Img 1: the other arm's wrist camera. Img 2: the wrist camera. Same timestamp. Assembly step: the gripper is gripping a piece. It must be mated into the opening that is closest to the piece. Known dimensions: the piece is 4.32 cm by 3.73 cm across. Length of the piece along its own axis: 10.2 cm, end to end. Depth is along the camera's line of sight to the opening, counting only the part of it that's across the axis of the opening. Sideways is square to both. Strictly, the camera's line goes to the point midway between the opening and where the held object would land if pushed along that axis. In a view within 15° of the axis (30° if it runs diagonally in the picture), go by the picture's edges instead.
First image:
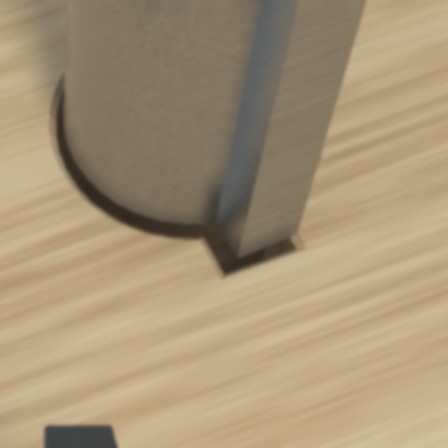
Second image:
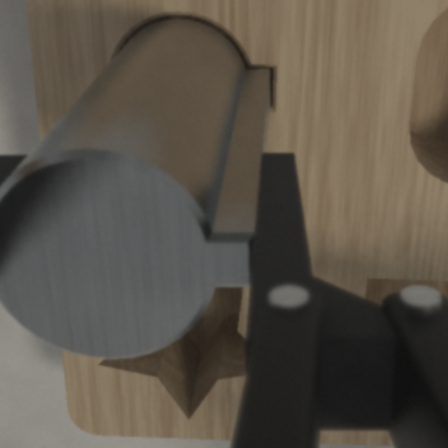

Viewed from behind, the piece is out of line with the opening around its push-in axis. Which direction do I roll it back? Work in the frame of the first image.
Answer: Clockwise

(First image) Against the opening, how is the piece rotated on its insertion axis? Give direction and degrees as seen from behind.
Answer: Anticlockwise 2°

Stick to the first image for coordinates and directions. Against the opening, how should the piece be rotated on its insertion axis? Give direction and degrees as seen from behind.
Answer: Clockwise 2°
